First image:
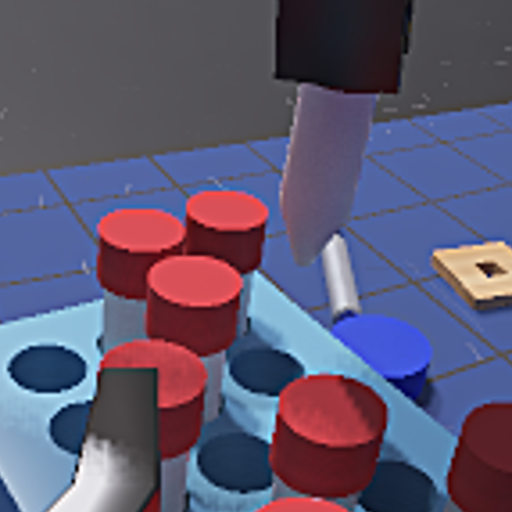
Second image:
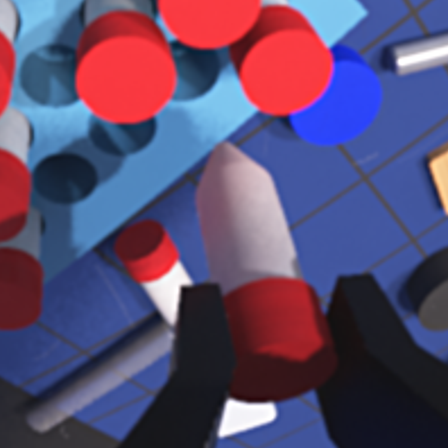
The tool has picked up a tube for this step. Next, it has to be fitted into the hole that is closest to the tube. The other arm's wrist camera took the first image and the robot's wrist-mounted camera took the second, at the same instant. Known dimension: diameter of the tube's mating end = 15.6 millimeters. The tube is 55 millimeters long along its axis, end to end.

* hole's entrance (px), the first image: (267, 371)
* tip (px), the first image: (302, 262)
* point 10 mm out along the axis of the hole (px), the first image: (272, 335)
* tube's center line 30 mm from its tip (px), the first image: (329, 135)
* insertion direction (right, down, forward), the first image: [-0.06, 0.93, 0.36]
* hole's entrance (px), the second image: (185, 70)
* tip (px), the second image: (222, 148)
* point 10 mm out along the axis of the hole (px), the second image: (190, 91)
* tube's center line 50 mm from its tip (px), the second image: (272, 347)
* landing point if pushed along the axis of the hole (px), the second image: (202, 83)
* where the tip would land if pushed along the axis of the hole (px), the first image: (286, 362)
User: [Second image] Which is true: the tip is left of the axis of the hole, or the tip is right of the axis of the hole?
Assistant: right
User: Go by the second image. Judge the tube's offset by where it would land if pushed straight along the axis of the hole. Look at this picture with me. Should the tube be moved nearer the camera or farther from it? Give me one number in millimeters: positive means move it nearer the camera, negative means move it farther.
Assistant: +4.9 mm
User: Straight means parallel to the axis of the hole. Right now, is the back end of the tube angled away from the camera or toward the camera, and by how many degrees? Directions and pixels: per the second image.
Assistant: Away from the camera, 3 degrees
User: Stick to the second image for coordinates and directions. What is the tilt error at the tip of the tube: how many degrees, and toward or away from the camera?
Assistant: 3° toward the camera
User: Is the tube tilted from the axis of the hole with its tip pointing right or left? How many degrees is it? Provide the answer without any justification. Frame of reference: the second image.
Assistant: right, 1°
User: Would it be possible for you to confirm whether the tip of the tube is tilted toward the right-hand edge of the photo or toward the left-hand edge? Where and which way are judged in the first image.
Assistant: It is tilted toward the left-hand edge.
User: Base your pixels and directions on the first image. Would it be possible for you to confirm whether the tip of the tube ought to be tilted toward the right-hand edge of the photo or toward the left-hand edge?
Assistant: It ought to be tilted toward the right-hand edge.
